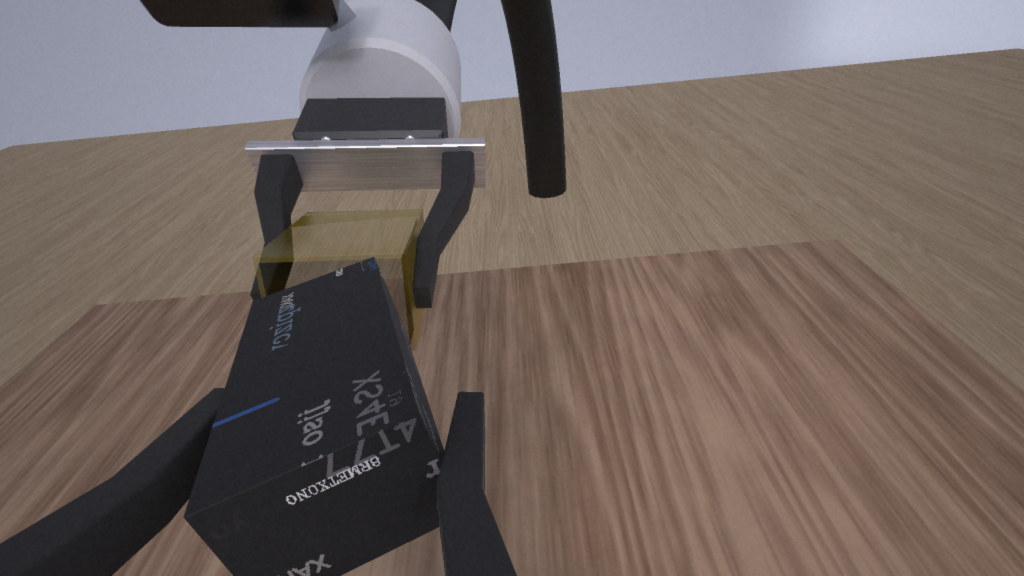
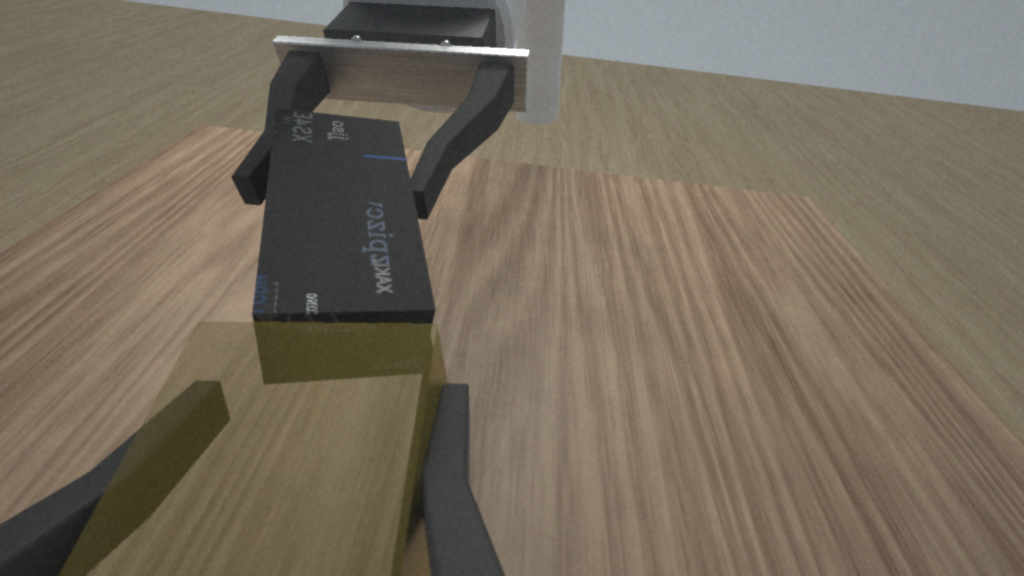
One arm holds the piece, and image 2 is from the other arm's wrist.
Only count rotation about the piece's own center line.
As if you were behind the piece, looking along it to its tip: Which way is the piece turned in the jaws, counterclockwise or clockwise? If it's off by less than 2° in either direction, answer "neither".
counterclockwise

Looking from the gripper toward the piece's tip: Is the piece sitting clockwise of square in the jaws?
no

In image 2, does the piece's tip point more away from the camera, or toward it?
toward

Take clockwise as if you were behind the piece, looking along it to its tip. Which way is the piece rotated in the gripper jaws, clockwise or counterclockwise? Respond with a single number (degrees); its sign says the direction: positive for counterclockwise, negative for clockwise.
15
